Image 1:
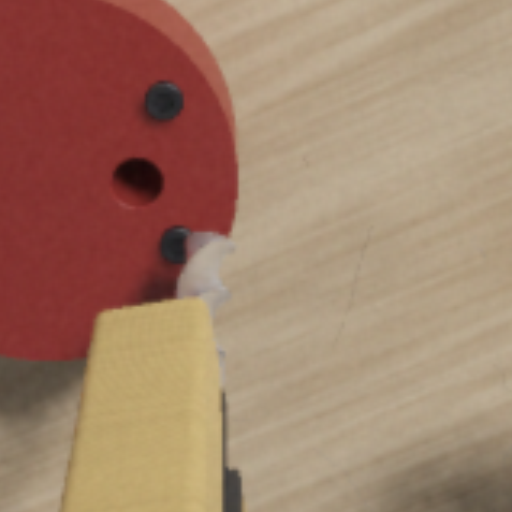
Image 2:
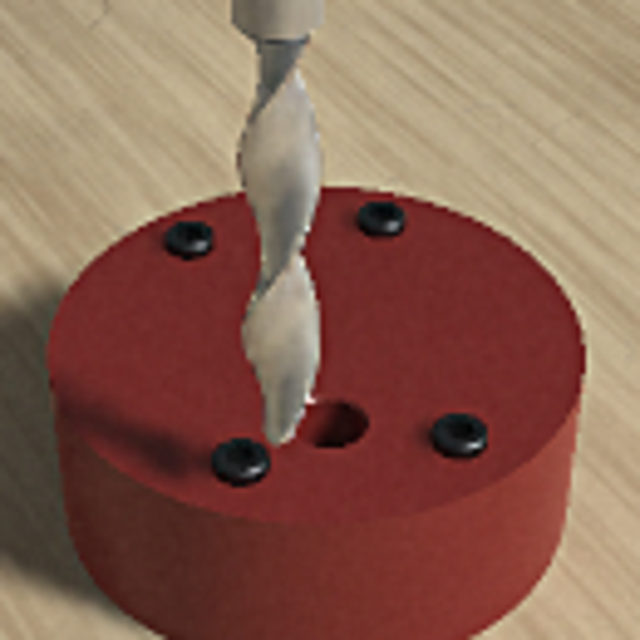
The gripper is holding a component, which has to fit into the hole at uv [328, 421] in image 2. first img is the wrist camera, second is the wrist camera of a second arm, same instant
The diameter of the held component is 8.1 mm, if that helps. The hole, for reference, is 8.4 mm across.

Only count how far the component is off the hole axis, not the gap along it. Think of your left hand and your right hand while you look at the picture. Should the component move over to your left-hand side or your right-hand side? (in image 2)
It should move over to the right-hand side.

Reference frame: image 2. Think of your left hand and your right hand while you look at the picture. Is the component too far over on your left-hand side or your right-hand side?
It's too far over on the left-hand side.

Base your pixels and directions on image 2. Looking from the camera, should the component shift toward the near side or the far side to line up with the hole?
Far side

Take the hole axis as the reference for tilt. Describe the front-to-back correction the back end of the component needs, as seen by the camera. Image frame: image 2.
Leaning toward the camera
